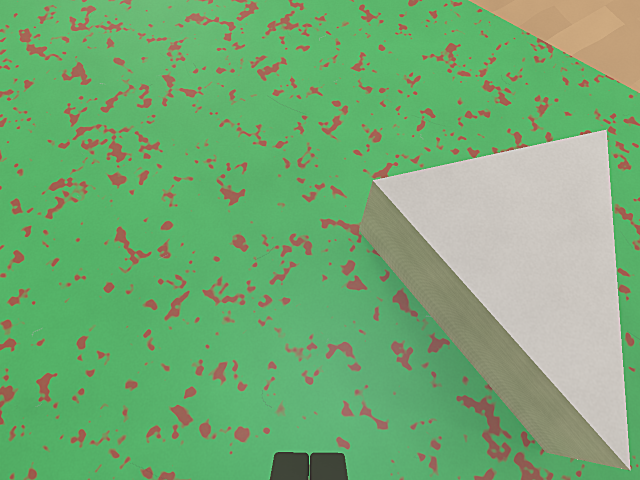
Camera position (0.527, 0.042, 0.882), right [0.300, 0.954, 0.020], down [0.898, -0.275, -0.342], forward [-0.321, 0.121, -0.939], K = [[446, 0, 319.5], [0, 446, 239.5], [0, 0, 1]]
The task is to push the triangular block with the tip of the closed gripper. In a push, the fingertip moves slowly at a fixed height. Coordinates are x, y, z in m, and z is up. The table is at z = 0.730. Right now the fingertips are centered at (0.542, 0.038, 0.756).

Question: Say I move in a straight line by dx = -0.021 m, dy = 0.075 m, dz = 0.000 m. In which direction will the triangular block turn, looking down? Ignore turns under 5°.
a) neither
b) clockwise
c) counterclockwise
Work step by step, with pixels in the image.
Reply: The push goes from (309, 466) to (537, 303).
In the image, it goes mostly right.
The center of mass is at (502, 264). Projected to the push's height, it's at (510, 258).
The push's line passes below the center of mass.
Pushing right, below the center of mass, turns it counterclockwise.
Answer: c

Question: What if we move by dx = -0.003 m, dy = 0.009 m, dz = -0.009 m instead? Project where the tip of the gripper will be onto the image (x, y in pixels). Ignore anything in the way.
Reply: (337, 440)

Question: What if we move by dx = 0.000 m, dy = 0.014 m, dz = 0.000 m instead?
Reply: (359, 449)

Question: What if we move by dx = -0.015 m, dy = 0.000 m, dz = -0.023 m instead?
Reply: (295, 404)
